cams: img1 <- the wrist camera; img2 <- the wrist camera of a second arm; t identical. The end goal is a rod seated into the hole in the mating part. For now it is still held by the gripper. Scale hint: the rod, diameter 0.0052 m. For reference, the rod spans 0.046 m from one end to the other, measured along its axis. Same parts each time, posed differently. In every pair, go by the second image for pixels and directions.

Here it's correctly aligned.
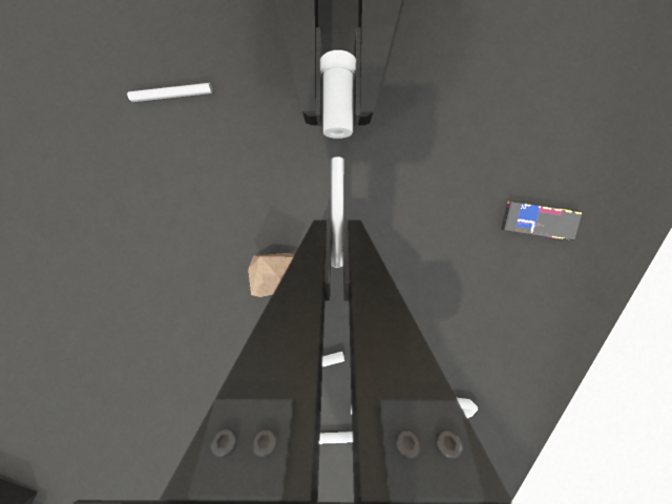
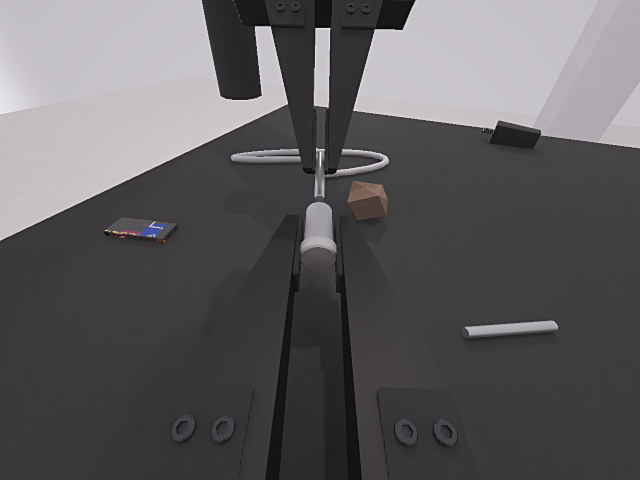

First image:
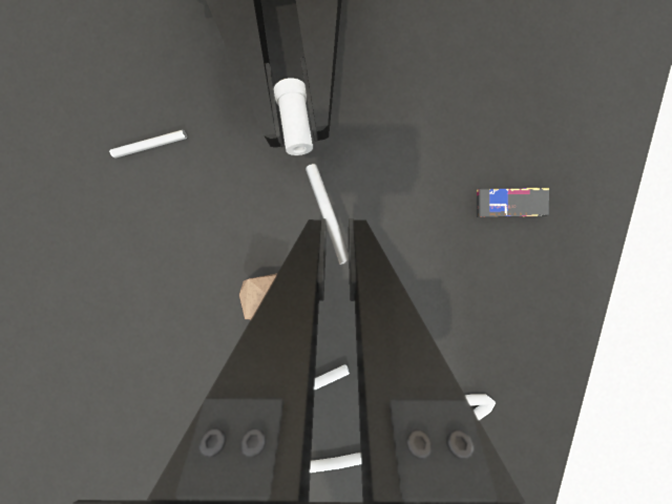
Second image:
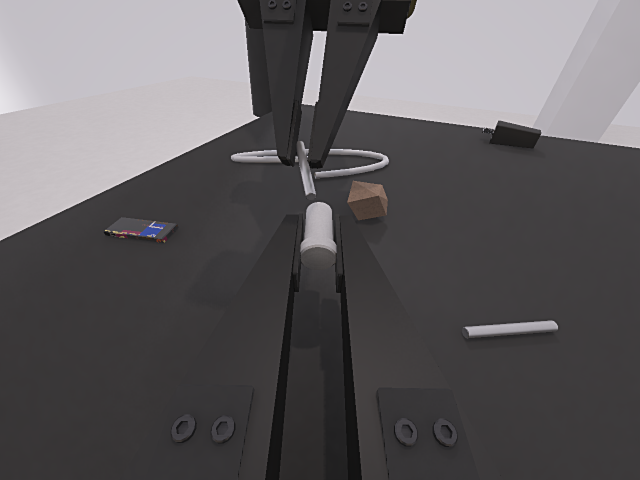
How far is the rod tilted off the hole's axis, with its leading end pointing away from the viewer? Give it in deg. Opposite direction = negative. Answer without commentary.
7
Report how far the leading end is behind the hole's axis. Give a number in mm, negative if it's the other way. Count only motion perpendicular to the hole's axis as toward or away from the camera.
-1.9
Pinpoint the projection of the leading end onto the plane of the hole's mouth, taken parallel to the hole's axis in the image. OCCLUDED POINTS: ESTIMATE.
(310, 208)

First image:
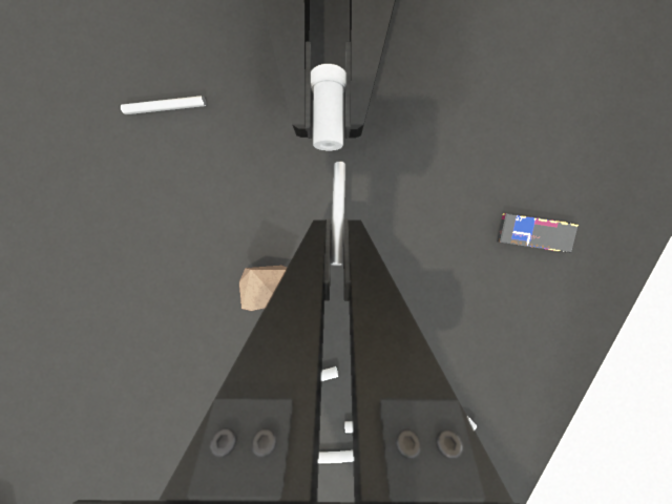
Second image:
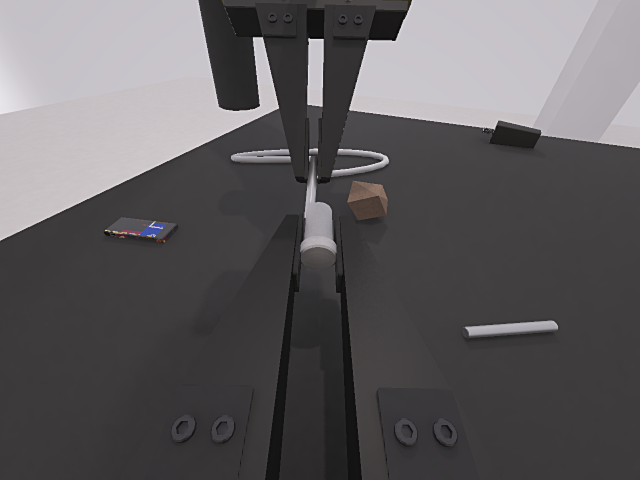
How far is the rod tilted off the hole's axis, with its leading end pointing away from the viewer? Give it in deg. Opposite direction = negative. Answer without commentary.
13
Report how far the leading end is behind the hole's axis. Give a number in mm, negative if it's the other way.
9.3
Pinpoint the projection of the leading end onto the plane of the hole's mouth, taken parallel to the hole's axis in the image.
(308, 226)
